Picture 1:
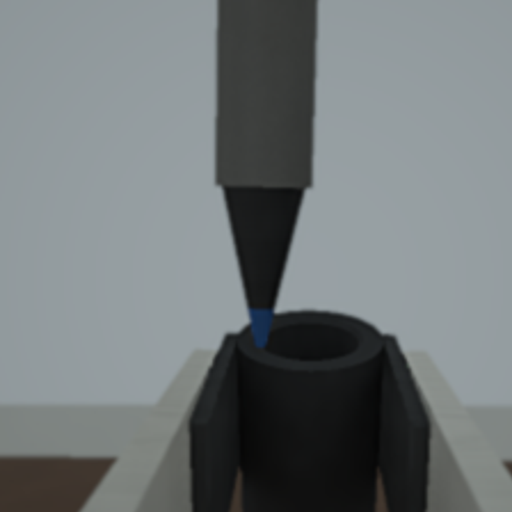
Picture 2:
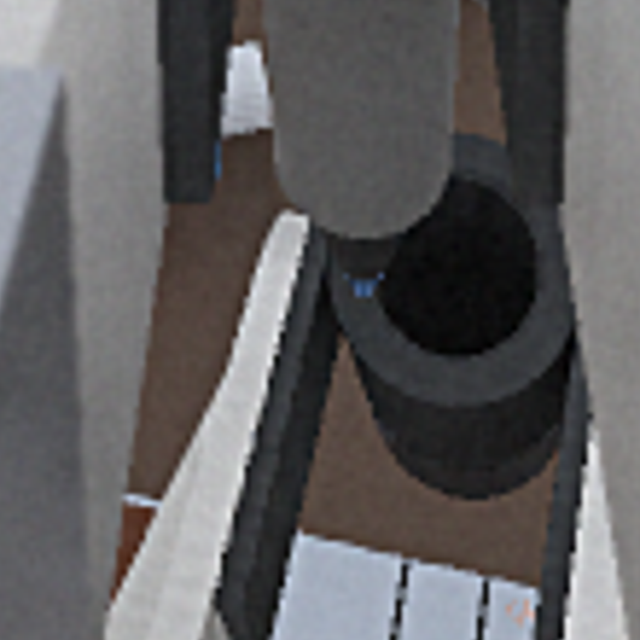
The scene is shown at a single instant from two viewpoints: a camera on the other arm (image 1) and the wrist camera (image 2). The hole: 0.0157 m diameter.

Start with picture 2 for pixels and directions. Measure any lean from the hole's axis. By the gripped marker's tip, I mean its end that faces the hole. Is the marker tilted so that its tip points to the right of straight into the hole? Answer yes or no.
no
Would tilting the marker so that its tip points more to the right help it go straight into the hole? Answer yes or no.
yes
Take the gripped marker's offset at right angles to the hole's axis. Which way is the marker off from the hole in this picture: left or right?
left
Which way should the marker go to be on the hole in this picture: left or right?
right
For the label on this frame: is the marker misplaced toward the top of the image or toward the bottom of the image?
Bottom
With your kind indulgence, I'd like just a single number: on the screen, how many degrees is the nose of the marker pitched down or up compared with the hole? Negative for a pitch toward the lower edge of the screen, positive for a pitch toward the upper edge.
-12°
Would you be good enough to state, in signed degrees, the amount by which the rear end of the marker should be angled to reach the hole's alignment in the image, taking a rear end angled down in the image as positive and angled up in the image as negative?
+12°
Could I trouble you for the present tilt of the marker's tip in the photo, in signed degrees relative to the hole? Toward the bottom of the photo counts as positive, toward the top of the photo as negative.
+12°
